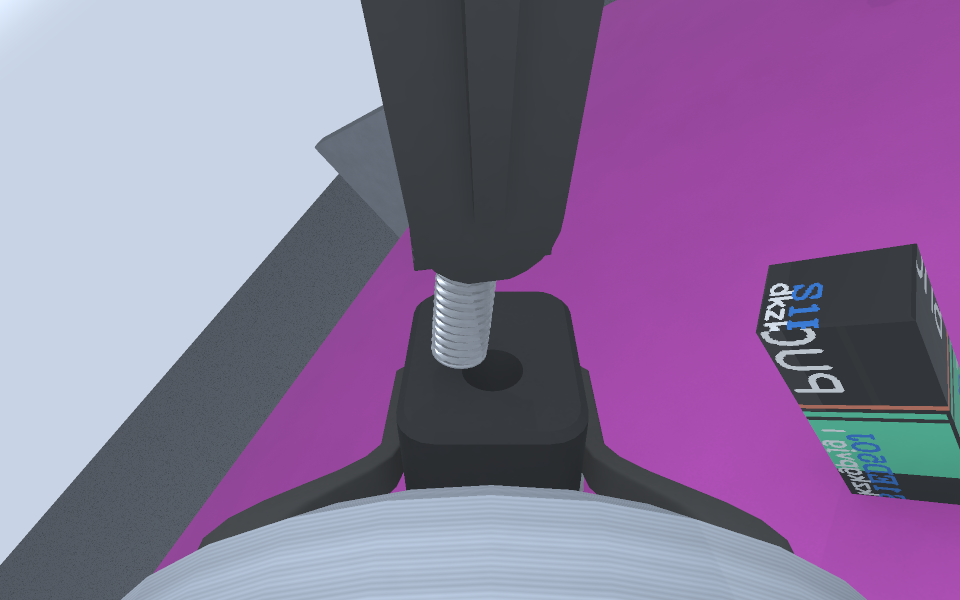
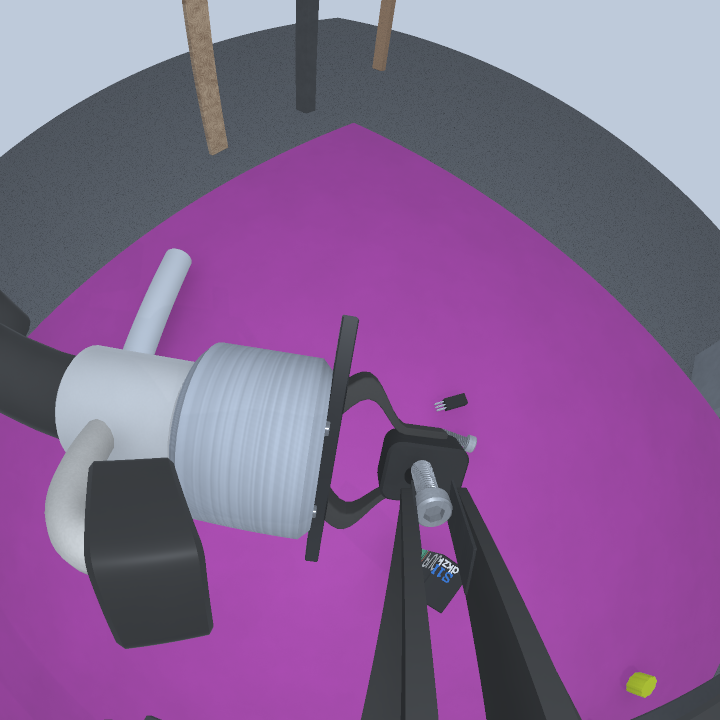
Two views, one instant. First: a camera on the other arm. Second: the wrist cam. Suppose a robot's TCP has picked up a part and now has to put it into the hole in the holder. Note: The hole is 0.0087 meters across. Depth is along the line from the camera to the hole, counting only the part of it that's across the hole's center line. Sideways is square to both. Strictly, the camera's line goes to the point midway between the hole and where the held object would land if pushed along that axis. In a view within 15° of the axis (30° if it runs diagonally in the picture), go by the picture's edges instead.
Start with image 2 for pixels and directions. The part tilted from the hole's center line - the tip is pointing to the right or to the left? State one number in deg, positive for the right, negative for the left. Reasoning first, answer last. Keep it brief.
Tip at (421, 468)
20 mm back along its center line: (430, 501)
If it were straight, that would be at (431, 495)
The difference has a component of 2.9 px to the left
At about 3.08 px/mm, that's 2.9 / 3.08 = 0.9 mm
Its back end leans asin(0.9 / 20) = 3° that way, so its tip points to the right
Answer: 3

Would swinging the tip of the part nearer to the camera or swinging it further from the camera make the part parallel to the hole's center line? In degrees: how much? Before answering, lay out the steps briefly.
If it were straight, the part would be seen about 29° from end-on
It's seen about 34° from end-on
Its back end leans 34 - 29 = 5° further from the camera, so its tip points nearer to the camera
Answer: further, 5 deg

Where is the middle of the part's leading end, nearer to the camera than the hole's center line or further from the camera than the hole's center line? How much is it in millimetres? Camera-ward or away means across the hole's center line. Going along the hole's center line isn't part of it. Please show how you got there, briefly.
Image 2: tip at (421, 468), hole at (415, 475)
Image 1: tip at (459, 351), hole at (492, 369)
Let g be the gap along the axis, d the offset away from image 2's camera, and s the offset to the right in image 2
s ≈ 3.0 mm
In image 2 it looks -1.8 mm out along the axis: 0.49 g + 0.87 d - 0.02 s = -1.8
In image 1 it looks 2.5 mm out along the axis: 0.74 g + 0.35 d + 0.58 s = 2.5
Solving: g = 2.7 mm, d = -3.5 mm
Answer: nearer, 3.5 mm

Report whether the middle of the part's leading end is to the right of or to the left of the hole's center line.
right

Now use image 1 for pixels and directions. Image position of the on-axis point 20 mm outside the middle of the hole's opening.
(491, 247)

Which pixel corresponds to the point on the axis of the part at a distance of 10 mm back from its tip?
(464, 292)

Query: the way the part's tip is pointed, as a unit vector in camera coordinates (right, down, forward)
[-0.09, 0.82, 0.57]

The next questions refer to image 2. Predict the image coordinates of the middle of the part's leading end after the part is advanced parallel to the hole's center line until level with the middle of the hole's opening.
(419, 465)

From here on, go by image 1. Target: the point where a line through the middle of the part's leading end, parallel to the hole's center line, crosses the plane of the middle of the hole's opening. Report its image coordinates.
(459, 366)
